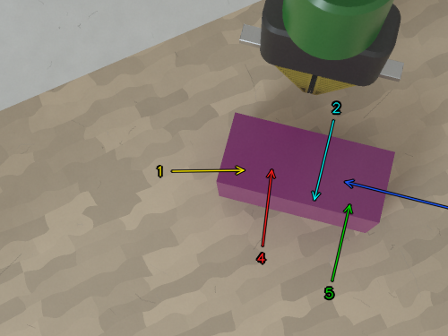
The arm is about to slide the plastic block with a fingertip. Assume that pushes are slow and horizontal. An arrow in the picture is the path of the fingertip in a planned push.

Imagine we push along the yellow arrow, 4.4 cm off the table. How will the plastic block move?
It slides along with almost no turn.
